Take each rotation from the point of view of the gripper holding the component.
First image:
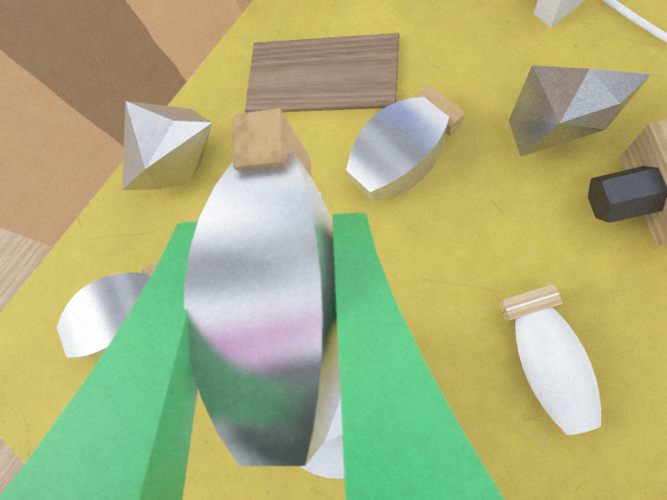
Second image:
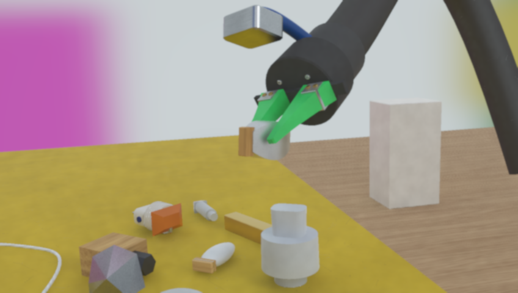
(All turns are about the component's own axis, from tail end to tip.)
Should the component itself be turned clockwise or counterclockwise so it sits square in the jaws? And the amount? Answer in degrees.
Clockwise, 9 degrees
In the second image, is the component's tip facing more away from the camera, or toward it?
Toward
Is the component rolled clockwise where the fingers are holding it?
No
